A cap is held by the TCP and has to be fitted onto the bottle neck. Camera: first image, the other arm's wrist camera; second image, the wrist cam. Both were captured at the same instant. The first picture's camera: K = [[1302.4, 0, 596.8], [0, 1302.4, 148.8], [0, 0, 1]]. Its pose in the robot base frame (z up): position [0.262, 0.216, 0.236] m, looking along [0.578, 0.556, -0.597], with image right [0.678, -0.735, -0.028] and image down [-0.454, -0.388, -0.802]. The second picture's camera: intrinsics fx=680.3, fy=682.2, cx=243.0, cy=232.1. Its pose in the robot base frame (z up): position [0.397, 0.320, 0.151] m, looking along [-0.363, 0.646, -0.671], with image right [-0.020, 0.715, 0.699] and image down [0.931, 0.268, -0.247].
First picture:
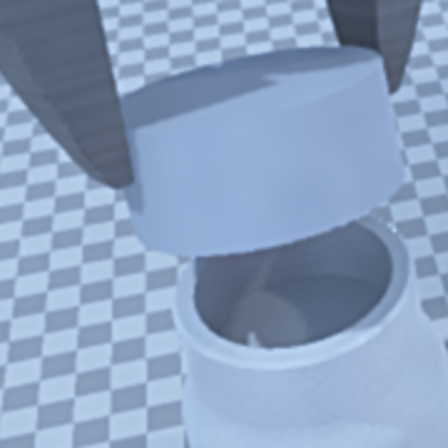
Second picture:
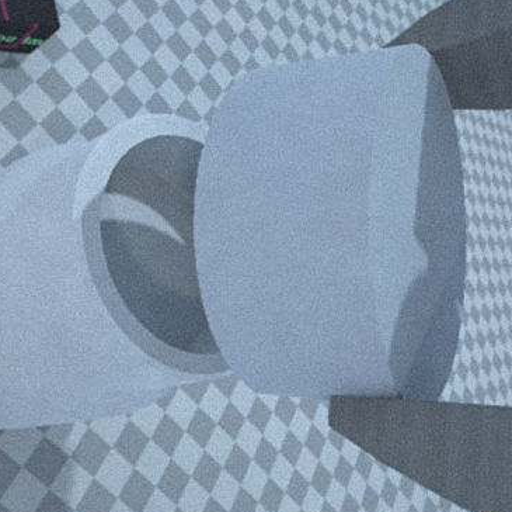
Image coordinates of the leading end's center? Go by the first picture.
[273, 200]

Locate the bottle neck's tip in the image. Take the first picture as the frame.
[294, 278]

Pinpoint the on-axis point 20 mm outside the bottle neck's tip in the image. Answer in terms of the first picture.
[276, 197]

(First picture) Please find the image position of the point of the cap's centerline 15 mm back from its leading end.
[255, 125]

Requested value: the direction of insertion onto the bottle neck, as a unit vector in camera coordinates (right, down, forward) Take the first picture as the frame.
[0.03, 0.80, 0.60]

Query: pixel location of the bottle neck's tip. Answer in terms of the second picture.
[195, 241]

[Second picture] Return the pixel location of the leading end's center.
[281, 230]

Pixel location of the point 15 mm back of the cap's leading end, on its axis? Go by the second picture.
[373, 228]

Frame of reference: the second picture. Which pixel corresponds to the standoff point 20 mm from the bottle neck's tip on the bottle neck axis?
[282, 209]

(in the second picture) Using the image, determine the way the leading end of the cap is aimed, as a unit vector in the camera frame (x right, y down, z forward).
[-0.87, 0.02, 0.49]

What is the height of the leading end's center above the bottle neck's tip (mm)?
16.4 mm

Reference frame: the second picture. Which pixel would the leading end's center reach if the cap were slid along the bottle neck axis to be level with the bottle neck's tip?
[211, 254]

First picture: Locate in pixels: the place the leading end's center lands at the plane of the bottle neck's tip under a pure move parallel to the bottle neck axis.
[288, 266]

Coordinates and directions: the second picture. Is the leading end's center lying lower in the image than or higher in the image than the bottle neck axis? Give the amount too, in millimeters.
lower, 3.0 mm

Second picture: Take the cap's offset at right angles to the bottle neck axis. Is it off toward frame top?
No

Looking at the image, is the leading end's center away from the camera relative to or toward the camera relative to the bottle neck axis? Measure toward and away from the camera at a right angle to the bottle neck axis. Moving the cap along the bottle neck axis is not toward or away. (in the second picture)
away

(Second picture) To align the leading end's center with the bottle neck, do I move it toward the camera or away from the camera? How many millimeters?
toward, 2.6 mm

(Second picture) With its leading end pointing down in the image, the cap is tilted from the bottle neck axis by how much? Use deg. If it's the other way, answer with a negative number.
-16

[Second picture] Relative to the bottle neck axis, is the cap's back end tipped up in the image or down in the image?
down

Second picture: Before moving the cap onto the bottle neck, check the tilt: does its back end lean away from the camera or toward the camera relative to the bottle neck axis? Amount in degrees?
away, 11 degrees

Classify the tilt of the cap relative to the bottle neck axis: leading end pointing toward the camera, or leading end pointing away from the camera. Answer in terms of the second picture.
toward

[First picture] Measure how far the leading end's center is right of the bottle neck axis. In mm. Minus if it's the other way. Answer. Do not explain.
-0.6

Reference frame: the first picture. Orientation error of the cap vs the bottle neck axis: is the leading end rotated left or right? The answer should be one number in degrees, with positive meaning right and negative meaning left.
1

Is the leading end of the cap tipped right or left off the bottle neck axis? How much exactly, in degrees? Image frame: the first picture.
right, 1 degree
